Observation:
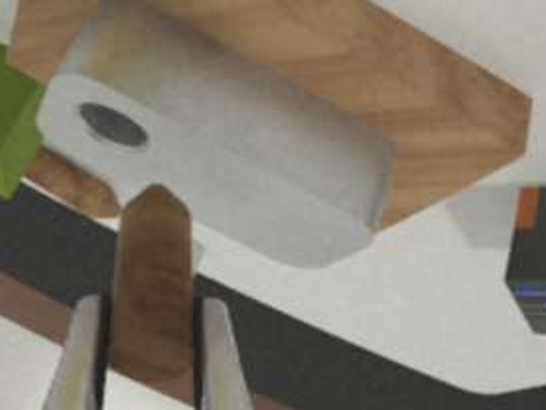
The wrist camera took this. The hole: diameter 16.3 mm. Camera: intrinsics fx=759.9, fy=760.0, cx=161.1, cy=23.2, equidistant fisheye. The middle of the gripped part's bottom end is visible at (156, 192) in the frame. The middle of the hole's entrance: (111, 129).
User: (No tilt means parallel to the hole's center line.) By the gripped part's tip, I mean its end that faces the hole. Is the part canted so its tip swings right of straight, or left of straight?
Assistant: Left
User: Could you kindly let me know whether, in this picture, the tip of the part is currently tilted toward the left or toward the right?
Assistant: The tip is tilted toward the left.
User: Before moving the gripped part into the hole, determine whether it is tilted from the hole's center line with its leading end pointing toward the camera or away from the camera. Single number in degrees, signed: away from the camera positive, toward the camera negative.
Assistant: 30
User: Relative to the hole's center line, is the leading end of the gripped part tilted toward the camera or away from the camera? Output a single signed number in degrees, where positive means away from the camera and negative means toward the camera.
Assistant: 30
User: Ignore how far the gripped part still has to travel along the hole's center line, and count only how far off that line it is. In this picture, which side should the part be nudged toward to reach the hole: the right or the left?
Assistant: It should be nudged toward the left.
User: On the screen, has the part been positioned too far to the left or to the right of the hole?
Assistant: It has been positioned too far to the right.
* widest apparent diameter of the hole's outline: 75 px
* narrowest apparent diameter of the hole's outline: 32 px
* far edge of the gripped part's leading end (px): (153, 200)
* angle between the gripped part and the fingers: 0°
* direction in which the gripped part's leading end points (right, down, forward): [0.02, -0.46, 0.89]
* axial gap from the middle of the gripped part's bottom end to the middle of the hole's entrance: 9 mm
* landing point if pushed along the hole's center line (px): (173, 156)
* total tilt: 33°
